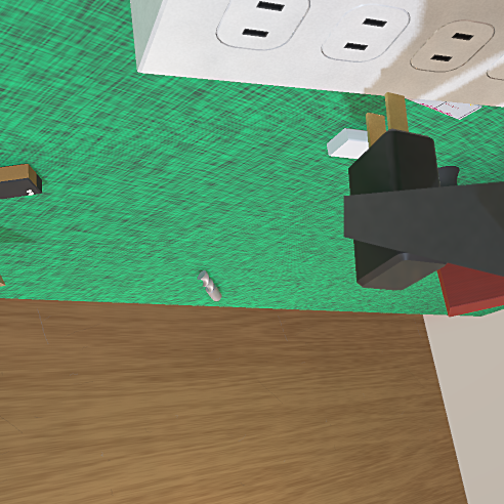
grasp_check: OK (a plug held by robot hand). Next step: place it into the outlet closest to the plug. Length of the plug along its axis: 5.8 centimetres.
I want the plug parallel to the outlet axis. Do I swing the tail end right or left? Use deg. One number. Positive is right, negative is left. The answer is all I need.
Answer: 7

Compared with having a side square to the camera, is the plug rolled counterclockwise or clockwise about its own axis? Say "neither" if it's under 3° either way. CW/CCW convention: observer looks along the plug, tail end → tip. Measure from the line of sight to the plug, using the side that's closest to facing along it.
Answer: clockwise

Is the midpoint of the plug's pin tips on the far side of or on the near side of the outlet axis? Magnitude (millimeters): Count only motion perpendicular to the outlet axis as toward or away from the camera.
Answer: far side, 10 mm

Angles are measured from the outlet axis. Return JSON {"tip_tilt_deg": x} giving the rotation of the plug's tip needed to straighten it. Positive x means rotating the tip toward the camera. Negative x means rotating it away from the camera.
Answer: {"tip_tilt_deg": 5}
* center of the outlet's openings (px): [365, 34]
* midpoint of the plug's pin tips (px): [384, 104]
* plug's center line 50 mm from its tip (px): [399, 250]
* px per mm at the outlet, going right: 3.2
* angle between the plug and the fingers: 67°
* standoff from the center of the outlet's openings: 20 mm
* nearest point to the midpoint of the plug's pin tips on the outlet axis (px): [378, 90]
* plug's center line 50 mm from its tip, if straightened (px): [420, 251]
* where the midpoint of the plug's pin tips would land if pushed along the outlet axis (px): [371, 51]
